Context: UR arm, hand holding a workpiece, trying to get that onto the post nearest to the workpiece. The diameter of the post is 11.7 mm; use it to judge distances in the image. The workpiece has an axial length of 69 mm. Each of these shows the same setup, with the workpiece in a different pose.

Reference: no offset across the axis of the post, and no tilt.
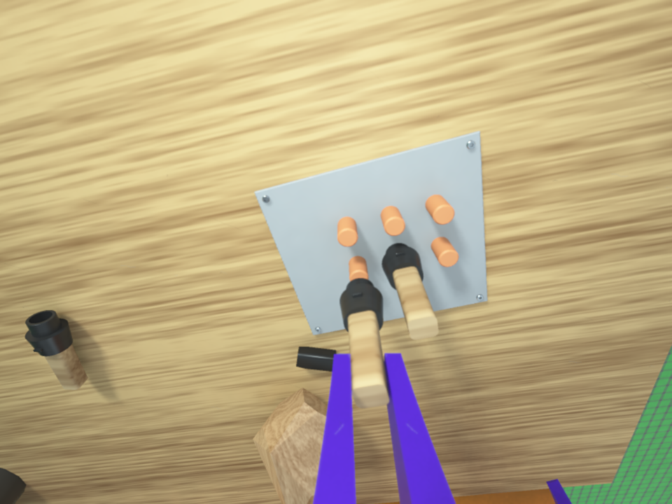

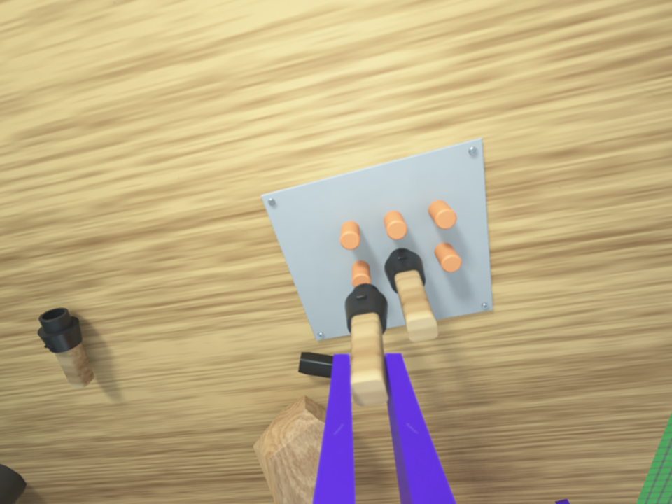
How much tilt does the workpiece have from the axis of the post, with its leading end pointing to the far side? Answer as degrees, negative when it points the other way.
+2
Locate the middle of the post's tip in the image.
(361, 282)
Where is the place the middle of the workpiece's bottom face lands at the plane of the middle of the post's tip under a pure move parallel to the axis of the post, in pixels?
(365, 285)
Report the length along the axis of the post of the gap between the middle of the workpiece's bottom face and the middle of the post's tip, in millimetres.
10 mm

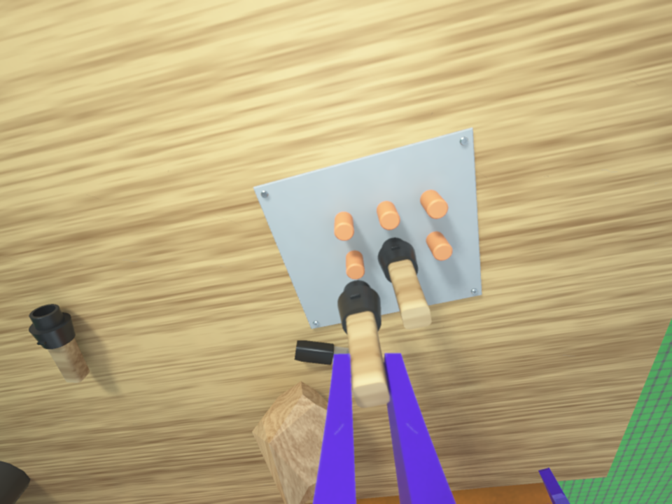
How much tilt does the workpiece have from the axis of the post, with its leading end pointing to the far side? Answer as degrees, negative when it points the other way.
+2
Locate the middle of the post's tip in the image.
(355, 272)
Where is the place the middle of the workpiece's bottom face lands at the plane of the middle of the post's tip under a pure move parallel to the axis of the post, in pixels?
(356, 276)
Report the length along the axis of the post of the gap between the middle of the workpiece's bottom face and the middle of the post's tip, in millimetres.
16 mm

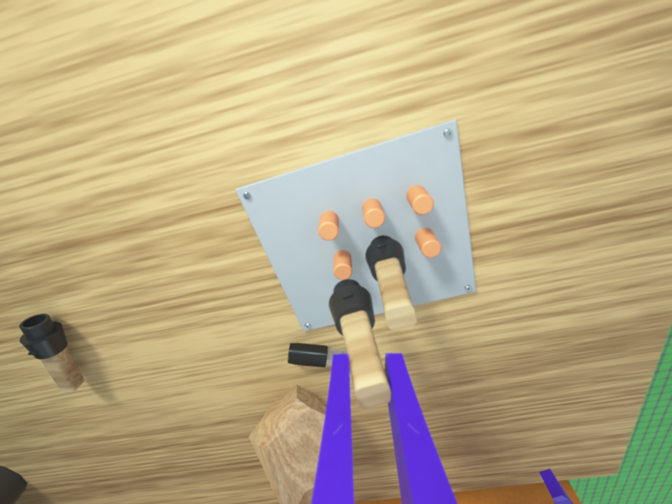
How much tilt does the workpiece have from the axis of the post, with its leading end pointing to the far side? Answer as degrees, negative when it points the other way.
+1
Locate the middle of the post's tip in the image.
(342, 272)
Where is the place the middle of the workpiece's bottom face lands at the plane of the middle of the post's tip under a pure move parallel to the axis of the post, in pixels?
(346, 278)
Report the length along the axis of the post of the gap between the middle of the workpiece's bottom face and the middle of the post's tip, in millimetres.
13 mm

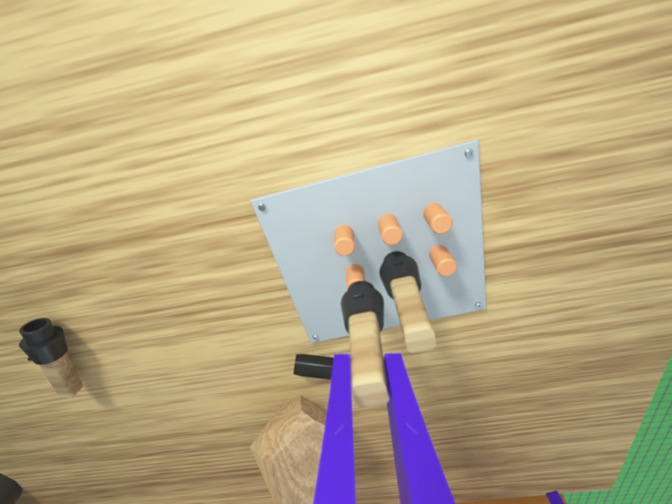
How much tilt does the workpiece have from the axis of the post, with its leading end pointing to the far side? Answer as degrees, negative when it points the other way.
+2
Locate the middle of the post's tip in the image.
(356, 287)
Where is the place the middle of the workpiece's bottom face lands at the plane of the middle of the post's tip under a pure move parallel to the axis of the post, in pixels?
(360, 286)
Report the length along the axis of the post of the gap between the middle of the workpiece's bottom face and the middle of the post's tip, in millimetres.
6 mm
